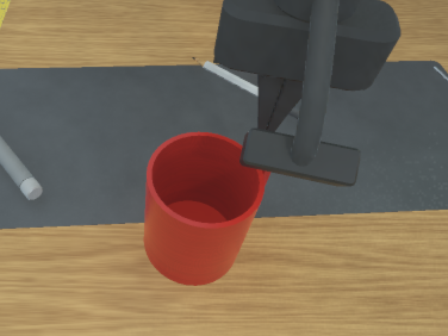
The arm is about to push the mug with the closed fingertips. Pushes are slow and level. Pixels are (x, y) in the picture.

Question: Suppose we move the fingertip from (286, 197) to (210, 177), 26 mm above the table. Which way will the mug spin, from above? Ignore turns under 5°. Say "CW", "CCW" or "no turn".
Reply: CCW

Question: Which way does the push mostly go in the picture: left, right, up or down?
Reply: left
